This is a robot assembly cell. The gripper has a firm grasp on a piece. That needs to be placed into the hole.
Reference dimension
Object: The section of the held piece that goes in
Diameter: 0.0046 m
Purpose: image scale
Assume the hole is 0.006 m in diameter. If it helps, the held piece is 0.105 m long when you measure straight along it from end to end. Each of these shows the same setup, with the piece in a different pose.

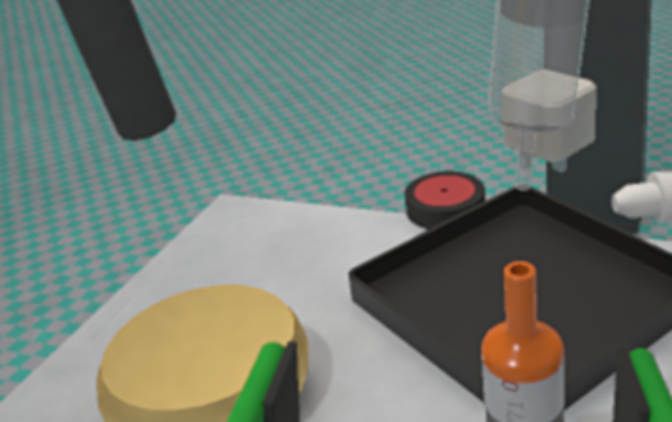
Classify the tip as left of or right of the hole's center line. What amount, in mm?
right, 2 mm
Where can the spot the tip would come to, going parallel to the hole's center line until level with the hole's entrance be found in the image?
(525, 271)
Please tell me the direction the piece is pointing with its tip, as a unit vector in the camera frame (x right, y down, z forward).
[-0.04, 0.89, 0.46]

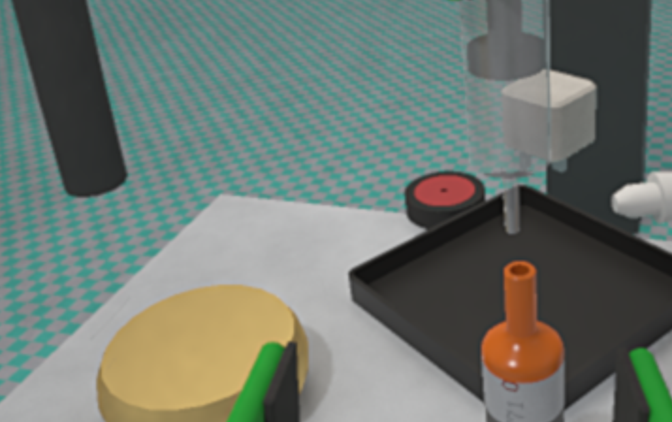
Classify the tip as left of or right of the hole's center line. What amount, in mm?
left, 2 mm
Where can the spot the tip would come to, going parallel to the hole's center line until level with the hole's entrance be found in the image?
(514, 268)
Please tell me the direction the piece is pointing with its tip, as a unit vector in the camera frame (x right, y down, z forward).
[0.07, 0.90, 0.42]

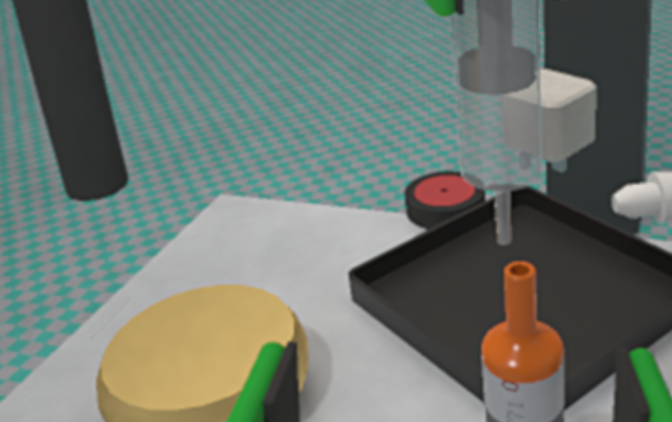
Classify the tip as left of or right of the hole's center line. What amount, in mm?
left, 4 mm
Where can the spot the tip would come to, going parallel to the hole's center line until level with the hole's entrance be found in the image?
(505, 267)
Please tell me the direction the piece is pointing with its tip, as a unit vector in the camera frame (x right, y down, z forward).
[0.07, 0.90, 0.42]

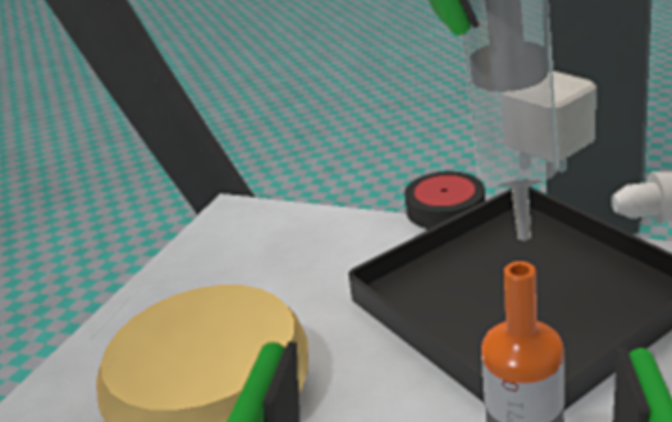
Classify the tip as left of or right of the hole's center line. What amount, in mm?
right, 2 mm
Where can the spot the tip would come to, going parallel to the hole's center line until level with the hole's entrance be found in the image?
(525, 265)
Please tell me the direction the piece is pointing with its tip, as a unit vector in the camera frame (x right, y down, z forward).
[0.12, 0.89, 0.43]
